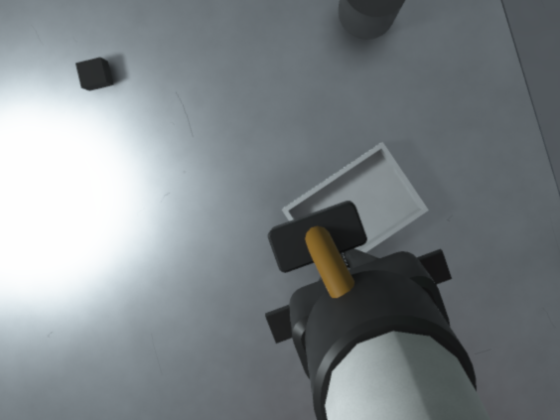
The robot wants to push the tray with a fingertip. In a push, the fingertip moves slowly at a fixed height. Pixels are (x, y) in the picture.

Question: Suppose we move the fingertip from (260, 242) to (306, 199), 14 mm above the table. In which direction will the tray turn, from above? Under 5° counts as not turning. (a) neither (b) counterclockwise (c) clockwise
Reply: c
